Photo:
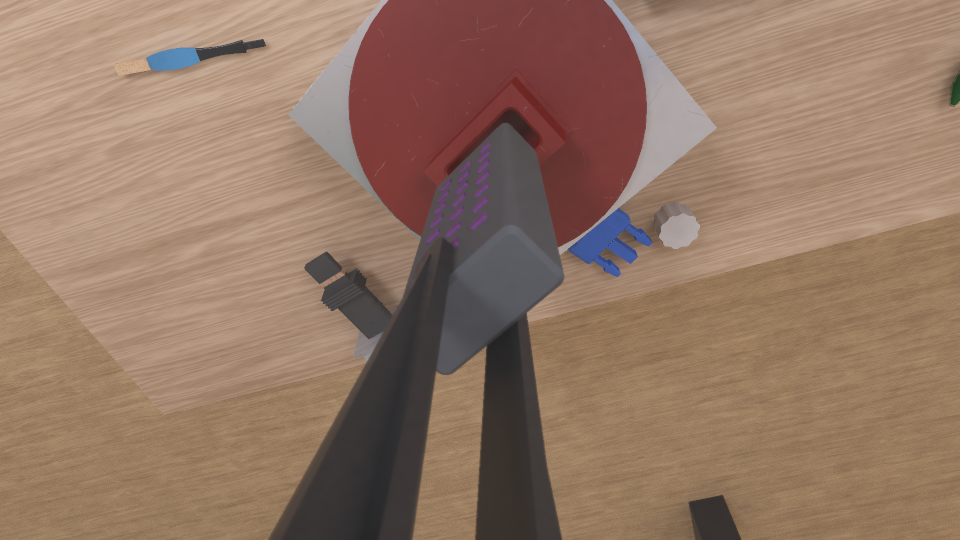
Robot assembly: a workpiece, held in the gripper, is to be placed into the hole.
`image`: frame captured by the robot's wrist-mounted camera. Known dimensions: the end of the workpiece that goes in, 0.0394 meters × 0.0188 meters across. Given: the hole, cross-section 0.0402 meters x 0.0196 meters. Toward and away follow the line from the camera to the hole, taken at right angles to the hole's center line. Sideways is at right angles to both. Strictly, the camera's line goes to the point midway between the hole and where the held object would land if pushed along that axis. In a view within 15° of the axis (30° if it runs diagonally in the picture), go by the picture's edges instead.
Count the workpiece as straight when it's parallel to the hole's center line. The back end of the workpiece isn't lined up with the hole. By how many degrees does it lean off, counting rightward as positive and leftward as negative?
+5.5°
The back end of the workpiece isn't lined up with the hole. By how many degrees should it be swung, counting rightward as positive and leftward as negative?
-5.5°
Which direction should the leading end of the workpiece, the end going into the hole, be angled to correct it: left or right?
right
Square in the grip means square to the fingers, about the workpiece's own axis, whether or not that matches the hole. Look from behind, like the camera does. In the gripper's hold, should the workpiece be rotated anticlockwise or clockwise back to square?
It should be rotated anticlockwise by 4.8 degrees.
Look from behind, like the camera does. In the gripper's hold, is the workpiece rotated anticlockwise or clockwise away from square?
It's rotated clockwise by 4.8 degrees.
